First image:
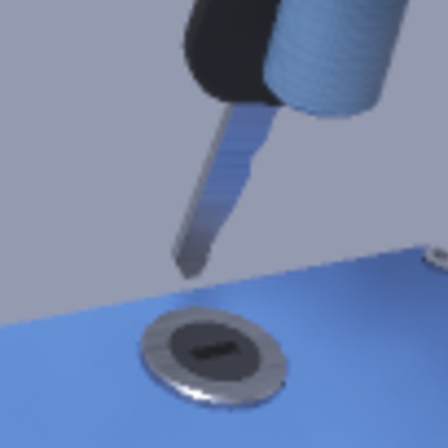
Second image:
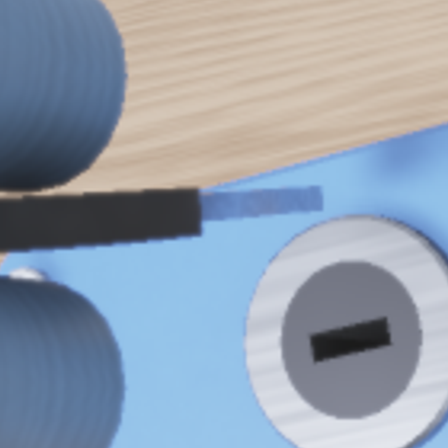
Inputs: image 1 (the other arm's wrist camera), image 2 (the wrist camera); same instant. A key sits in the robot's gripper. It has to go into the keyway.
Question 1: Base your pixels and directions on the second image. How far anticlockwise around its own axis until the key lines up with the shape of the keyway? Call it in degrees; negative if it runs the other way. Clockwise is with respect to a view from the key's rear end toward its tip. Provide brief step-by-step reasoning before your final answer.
Across its tip, its midline runs from [310, 186] to [311, 211]
Matched to the keyway, that would run from [308, 186] to [313, 210]
So it's rolled about 11° clockwise
Final answer: 11
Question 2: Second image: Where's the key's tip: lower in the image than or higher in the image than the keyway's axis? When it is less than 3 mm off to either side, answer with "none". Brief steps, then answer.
Tip at [311, 198], keyway at [350, 339]
Gap along the axis ≈ 4.9 mm
Pushed straight in, it lands at [341, 205]
Its miss has a component of 130.9 px toward the top of the picture
Scale that way ≈ 12.55 px/mm
Offset = 130.9 / 12.55 = 10.4 mm
Final answer: Higher
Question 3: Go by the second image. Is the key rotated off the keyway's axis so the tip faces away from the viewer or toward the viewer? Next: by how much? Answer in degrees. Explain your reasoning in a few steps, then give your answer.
Tip at [311, 198]
30 mm back along its center line: [96, 214]
If it were straight, that would be at [81, 145]
The difference has a component of 22.6 px toward the viewer
At about 12.91 px/mm, that's 22.6 / 12.91 = 1.8 mm
Its rear end leans asin(1.8 / 30) = 3° that way, so its tip points away from the viewer
Final answer: 3° away
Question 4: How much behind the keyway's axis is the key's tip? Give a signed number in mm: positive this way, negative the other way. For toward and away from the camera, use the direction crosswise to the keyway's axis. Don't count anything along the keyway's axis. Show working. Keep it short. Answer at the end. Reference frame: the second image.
The second image: tip at [311, 198], keyway at [350, 339]
The first image: tip at [189, 273], keyway at [215, 351]
Let g be the gap along the axis, d the offset away from the second image's camera, and s the offset downward in the second image
s ≈ -10.4 mm
In the second image it looks 4.2 mm out along the axis: 0.48 g + 0.88 d + 0.06 s = 4.2
In the first image it looks 9.2 mm out along the axis: 0.81 g - 0.2 d - 0.55 s = 9.2
Solving: g = 5.0 mm, d = 2.8 mm
Final answer: 2.8
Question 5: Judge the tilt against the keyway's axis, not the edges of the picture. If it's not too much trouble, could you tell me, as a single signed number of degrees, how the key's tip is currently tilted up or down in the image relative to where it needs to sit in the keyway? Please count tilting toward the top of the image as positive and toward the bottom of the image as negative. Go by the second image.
+8°
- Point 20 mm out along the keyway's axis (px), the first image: [247, 227]
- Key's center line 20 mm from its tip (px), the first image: [232, 162]
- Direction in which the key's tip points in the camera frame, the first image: [-0.29, 0.70, 0.65]
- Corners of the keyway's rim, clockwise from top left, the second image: [309, 334], [387, 316], [391, 345], [314, 362]
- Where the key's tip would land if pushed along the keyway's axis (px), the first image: [182, 302]
